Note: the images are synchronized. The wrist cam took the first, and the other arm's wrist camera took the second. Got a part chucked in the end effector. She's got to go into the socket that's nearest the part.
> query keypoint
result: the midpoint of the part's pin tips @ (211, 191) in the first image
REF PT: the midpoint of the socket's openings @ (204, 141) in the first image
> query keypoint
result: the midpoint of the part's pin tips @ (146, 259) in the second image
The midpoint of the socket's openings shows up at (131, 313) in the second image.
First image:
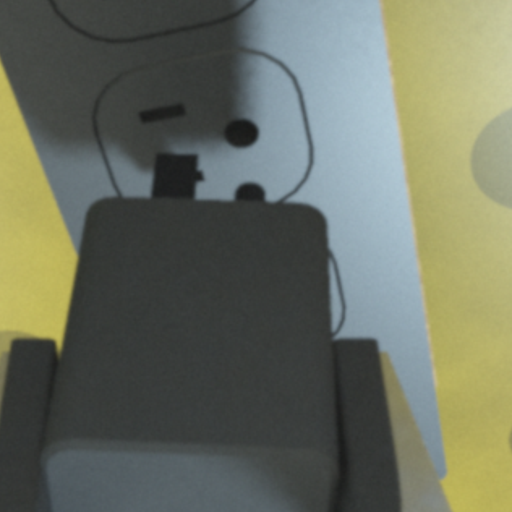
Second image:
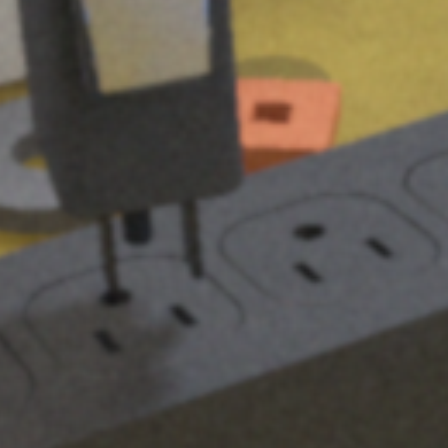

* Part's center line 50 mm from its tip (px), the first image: (193, 446)
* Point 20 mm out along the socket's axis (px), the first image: (205, 221)
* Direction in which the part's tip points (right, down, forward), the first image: [0.05, -0.70, 0.72]
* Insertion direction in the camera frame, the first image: [0.00, -0.68, 0.74]
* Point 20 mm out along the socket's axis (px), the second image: (114, 198)
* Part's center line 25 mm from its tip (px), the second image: (131, 115)
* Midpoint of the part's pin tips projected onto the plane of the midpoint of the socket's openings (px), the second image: (152, 305)
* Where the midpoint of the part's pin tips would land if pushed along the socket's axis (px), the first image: (210, 160)
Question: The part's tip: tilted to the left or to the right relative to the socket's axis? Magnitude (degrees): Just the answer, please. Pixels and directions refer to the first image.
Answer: Right, 3 degrees
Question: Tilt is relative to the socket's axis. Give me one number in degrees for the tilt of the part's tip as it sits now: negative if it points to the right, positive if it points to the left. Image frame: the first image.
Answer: -3°
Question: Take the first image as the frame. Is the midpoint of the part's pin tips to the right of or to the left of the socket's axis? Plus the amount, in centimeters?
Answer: Right, 0.10 cm
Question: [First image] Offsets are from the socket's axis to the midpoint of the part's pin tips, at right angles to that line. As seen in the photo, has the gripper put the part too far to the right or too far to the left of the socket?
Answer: It has put it too far to the right.
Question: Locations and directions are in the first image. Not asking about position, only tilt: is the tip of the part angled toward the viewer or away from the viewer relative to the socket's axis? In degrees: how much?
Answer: Toward, 1 degree
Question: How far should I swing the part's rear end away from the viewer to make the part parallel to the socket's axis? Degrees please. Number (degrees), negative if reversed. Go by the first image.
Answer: -1
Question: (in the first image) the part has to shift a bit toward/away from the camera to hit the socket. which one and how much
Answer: toward, 3.6 mm
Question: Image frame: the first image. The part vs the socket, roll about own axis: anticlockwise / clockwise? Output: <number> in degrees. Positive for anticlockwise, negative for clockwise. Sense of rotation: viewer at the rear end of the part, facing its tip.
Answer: -13
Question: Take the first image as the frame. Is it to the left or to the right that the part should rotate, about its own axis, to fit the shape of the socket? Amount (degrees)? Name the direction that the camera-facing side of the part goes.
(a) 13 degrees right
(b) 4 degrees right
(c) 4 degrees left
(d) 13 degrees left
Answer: d
